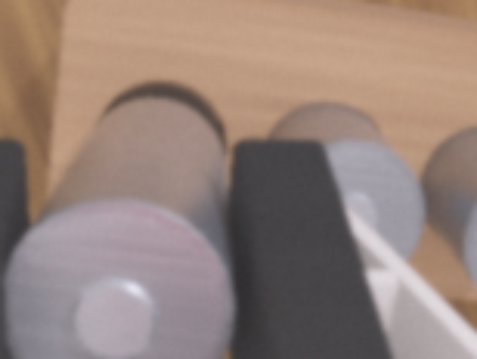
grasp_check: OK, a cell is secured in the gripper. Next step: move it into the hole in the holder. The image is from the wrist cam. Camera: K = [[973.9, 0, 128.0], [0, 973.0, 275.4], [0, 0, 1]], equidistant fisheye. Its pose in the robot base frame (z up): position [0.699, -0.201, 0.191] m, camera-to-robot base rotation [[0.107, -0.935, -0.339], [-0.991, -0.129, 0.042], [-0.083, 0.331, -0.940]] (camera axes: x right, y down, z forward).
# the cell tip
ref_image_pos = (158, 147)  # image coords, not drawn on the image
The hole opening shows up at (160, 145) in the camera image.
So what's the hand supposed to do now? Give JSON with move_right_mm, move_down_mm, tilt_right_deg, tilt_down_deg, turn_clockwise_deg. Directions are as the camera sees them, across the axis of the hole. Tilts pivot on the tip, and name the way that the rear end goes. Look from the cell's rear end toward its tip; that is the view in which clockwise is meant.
{"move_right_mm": 0.2, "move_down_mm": -0.1, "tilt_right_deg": 0, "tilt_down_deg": 0, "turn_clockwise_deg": 0}

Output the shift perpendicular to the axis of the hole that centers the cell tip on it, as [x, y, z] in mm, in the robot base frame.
[0.1, -0.2, 0.0]

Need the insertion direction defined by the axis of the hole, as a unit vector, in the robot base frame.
[0.00, 0.00, -1.00]

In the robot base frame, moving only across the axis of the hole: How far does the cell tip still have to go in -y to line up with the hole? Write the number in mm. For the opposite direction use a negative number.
0

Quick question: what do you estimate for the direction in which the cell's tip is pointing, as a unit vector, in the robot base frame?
[-0.01, 0.00, -1.00]
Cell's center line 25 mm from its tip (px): (147, 190)
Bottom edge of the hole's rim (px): (160, 209)
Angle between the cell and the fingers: 19°
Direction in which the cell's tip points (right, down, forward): [0.08, -0.32, 0.94]
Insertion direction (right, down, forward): [0.08, -0.33, 0.94]
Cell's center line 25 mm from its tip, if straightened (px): (147, 191)
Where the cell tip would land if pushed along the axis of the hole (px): (159, 145)
